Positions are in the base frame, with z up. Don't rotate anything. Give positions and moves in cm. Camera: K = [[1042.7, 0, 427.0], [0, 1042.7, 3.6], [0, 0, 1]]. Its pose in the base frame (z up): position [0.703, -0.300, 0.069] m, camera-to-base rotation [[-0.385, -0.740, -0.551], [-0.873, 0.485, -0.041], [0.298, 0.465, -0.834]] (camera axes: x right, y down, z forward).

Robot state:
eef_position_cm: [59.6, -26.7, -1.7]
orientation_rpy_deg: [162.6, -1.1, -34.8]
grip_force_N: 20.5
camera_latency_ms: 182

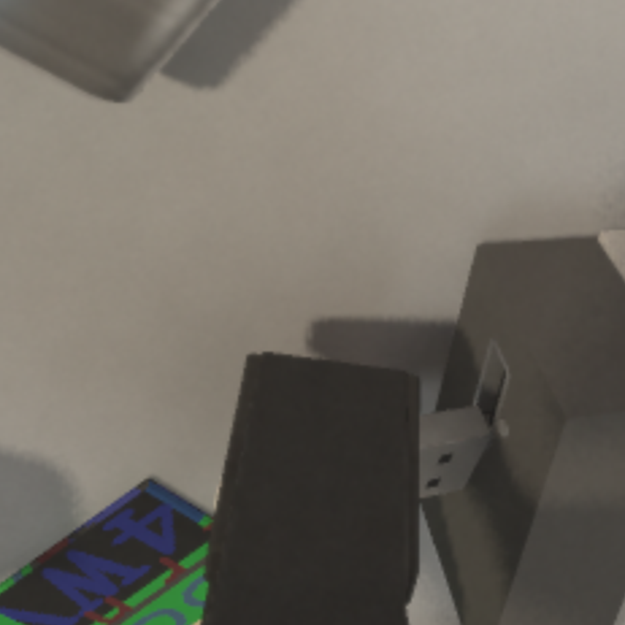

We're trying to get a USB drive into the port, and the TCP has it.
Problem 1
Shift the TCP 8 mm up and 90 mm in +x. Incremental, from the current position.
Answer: [9.0, 0.0, 0.8]
